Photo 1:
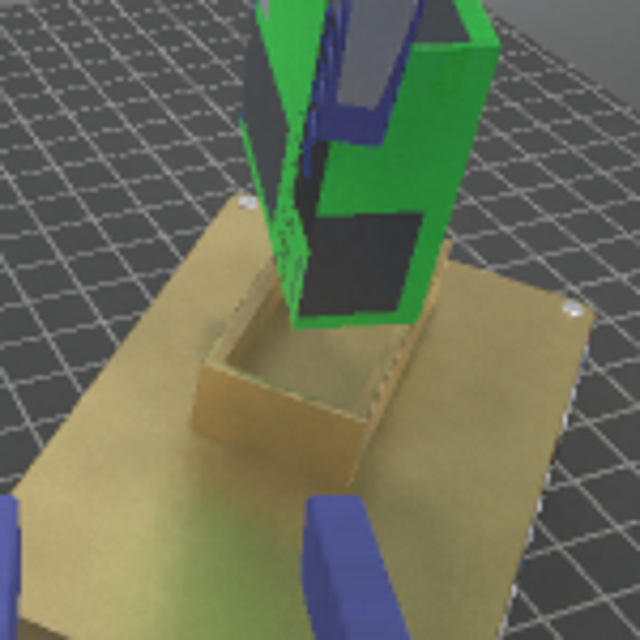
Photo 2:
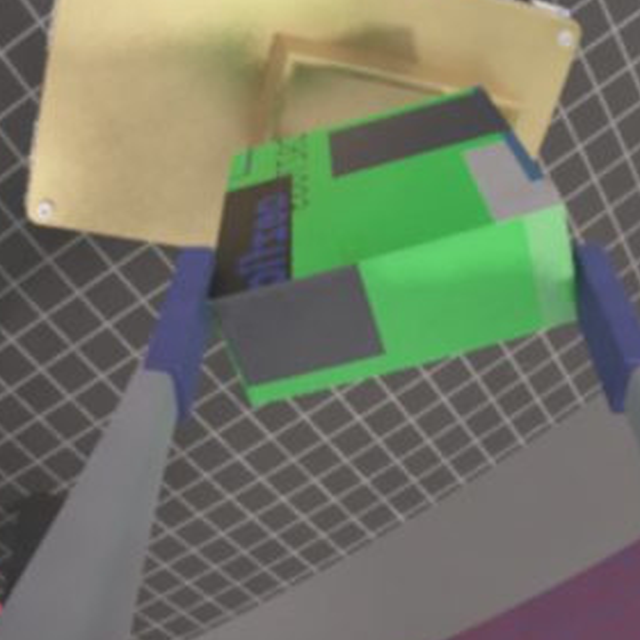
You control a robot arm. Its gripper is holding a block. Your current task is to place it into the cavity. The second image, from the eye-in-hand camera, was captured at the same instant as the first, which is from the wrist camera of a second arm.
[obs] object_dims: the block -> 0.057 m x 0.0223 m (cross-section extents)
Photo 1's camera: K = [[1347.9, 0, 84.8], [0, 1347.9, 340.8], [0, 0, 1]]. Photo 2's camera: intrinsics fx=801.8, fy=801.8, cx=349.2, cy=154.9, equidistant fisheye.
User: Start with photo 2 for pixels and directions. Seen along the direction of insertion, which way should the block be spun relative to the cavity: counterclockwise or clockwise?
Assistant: It should be spun clockwise.
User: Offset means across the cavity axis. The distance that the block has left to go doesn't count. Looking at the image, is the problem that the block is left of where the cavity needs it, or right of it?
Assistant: It's left of it.
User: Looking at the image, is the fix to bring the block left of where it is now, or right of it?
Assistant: The fix is to bring it right.
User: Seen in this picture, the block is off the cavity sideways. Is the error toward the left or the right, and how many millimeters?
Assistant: Toward the left, 14.5 mm
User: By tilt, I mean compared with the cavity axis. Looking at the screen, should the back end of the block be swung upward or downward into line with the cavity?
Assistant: downward
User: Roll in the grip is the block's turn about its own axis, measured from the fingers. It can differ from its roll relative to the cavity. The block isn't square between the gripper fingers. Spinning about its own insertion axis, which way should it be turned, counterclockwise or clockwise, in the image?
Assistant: clockwise
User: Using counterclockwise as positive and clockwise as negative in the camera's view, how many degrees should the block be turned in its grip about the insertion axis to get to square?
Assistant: -15°
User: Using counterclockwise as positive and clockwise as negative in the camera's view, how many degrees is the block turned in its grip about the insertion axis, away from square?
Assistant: +15°
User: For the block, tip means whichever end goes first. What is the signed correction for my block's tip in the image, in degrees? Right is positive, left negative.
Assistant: -9°
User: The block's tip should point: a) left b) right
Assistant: a
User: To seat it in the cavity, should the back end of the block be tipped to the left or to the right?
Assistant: right
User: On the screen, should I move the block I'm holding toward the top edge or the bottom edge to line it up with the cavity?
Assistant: bottom
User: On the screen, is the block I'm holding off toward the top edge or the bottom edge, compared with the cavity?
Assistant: top
